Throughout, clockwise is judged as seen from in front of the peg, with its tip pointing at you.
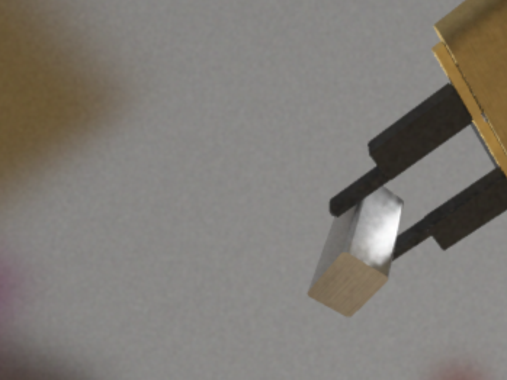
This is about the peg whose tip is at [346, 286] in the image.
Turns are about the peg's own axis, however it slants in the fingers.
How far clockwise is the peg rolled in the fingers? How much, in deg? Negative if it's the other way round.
-19
